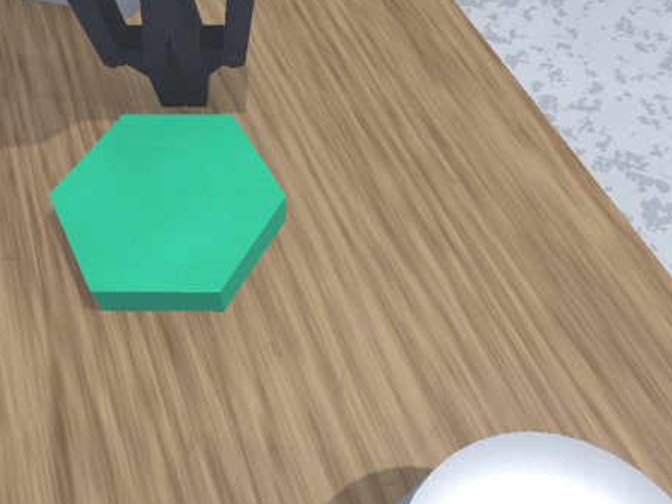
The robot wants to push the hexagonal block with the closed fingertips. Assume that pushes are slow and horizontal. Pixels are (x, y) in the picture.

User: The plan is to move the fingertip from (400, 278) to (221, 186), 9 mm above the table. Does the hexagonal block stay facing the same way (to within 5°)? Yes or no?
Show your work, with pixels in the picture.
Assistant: In the picture, it goes mostly left.
The center of mass is at (170, 207).
The push's line passes above the center of mass.
Pushing left, above the center of mass, turns it counterclockwise.
Answer: No
